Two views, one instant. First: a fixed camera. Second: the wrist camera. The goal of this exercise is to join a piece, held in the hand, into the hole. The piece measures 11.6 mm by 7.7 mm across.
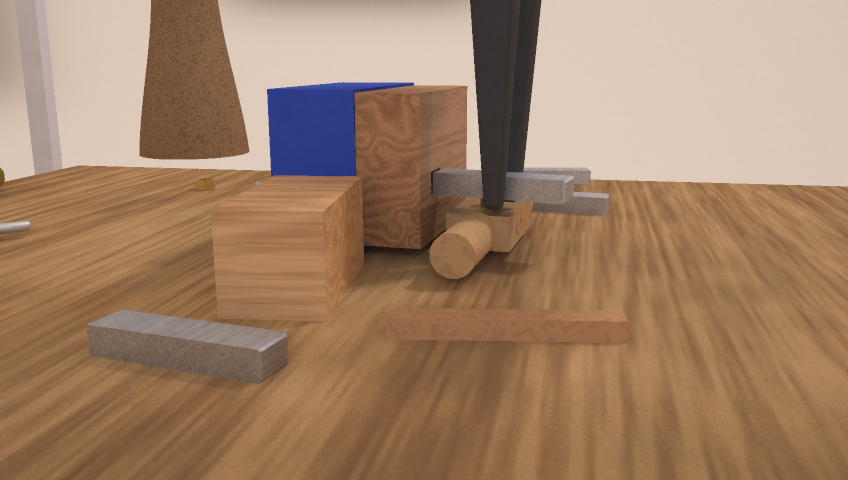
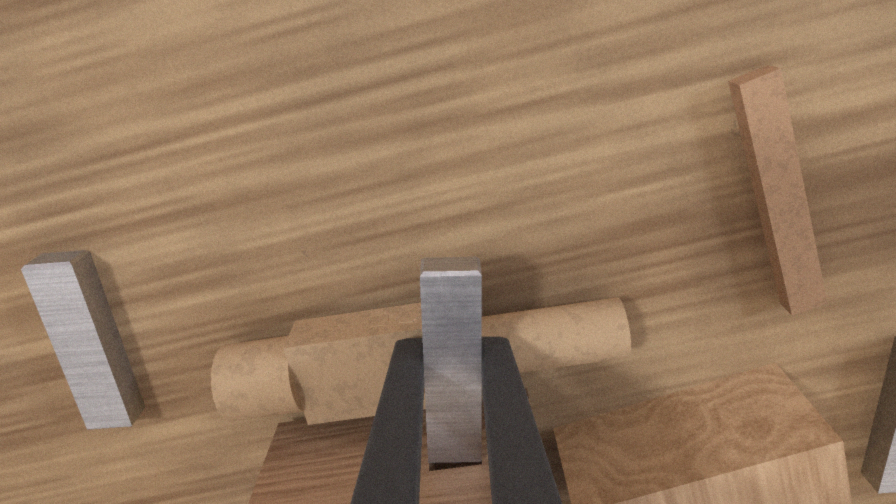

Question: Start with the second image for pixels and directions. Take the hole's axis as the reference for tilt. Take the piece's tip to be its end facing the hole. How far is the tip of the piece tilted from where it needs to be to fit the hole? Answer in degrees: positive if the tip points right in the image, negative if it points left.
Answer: -8.2°
